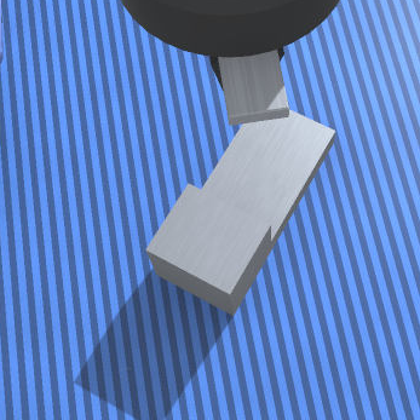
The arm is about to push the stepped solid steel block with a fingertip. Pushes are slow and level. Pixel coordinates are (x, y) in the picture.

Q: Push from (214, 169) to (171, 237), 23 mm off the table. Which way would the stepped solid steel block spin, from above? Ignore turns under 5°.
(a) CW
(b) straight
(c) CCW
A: c
